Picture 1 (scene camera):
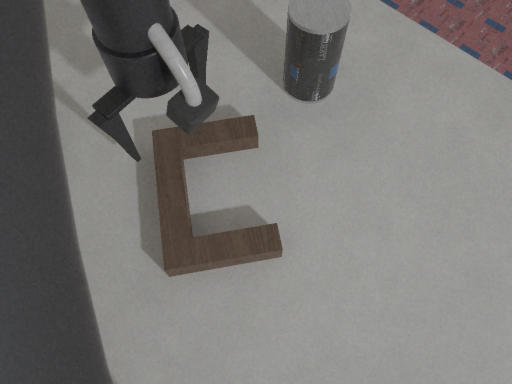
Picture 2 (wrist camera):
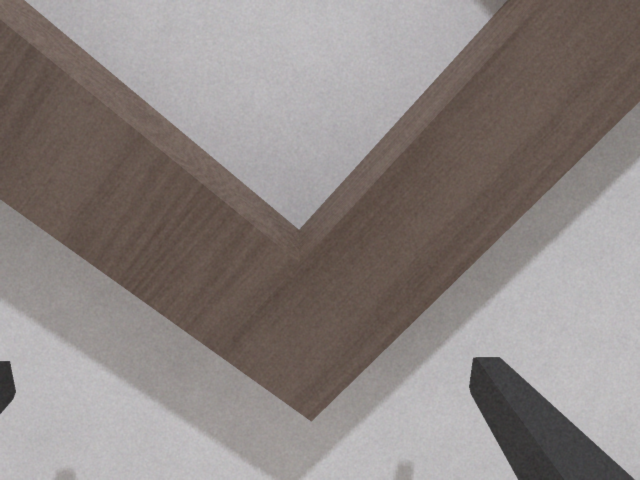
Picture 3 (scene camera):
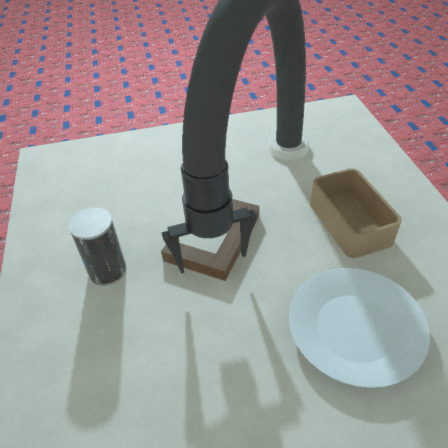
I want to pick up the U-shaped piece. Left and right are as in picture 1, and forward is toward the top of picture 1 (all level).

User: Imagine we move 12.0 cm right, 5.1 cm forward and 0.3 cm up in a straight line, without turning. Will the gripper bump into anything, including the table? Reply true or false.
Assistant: true
